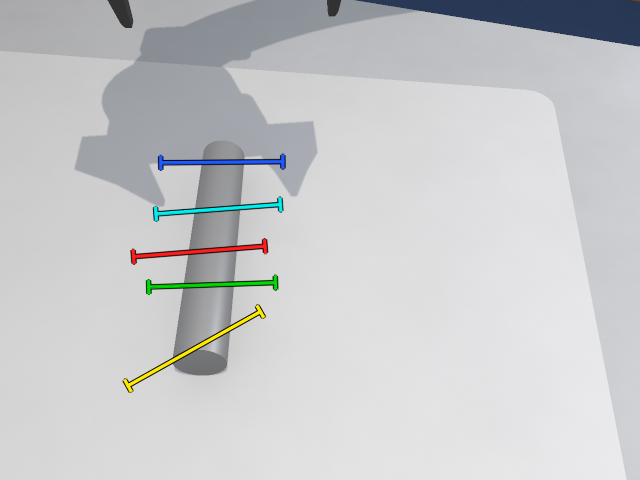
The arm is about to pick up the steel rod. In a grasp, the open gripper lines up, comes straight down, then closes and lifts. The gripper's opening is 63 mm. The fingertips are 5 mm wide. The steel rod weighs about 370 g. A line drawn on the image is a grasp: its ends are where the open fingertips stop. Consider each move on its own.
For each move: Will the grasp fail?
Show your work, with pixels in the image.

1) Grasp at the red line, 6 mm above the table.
Open fingertips: (133, 256) and (265, 246)
Way in: clear.
The fingers overlap it by 16 mm from their tips.
Width at the pads: 22 mm
Once gripped, the pads press on it head-on.
Weight: about 370 g
Center of mass: (213, 245), 1 mm horizontally from the middle of where it's gripped
The pads can hold that.
Answer: No

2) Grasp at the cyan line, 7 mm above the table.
Open fingertips: (155, 213) and (280, 204)
Way in: clear.
The fingers overlap it by 15 mm from their tips.
Width at the pads: 21 mm
Once gripped, the pads press on it head-on.
Weight: about 370 g
Center of mass: (213, 245), 27 mm horizontally from the middle of where it's gripped
The pads can hold that.
Answer: No
